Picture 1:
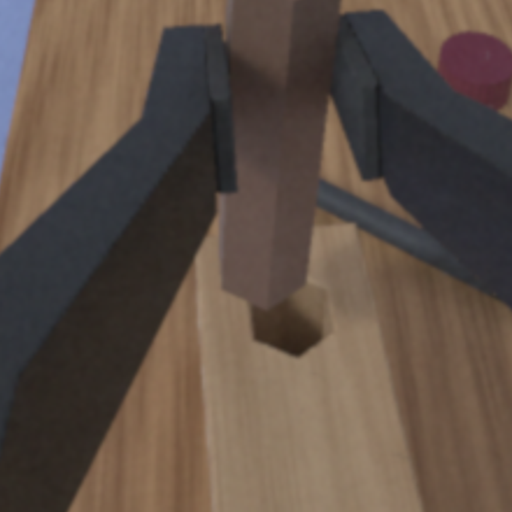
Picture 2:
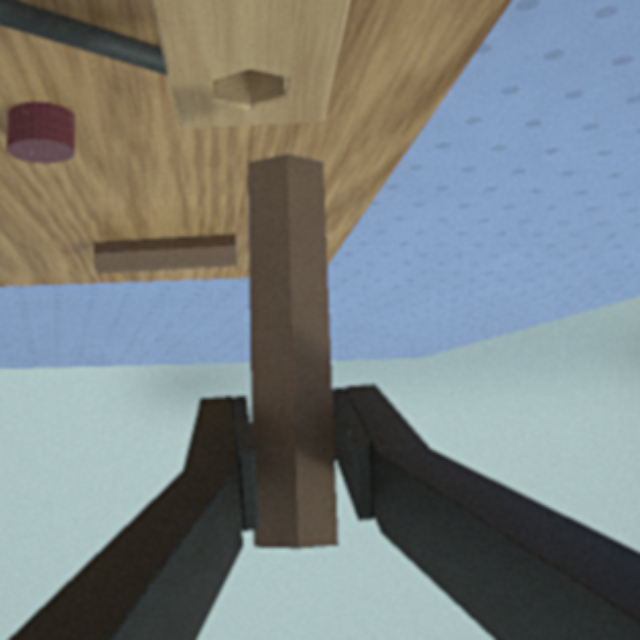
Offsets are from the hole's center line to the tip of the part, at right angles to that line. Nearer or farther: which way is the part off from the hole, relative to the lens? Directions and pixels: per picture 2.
Nearer

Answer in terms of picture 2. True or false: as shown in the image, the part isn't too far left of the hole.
True

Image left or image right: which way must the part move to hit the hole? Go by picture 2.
Image left

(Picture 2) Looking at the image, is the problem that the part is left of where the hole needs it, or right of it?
It's right of it.

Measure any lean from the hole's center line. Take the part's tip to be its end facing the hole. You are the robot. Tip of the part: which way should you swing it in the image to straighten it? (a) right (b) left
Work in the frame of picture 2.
b

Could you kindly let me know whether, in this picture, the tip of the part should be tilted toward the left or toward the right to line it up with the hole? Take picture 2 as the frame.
The tip should be tilted toward the left.
